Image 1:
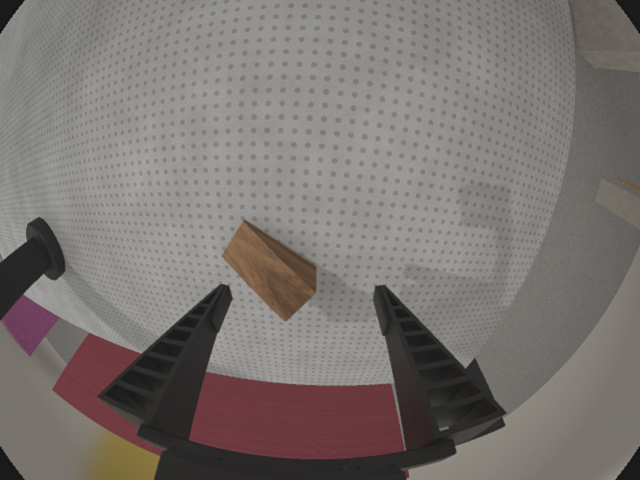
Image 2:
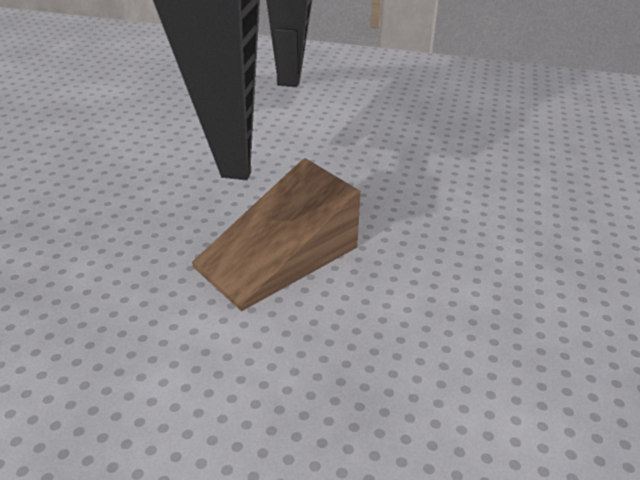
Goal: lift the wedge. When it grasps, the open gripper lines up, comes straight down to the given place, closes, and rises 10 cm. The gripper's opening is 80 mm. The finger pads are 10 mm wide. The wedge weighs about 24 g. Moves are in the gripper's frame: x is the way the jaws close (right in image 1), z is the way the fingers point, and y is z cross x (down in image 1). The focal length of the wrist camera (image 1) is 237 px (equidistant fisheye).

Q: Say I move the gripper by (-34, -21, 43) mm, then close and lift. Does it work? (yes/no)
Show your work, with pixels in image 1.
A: Open fingertips: (202, 227) and (313, 225)
Their height above the table: 7 mm
Way in: clear.
The fingers overlap it by 2 mm from their tips.
They meet a corner or a slope.
That's too steep for friction to hold.
Answer: no
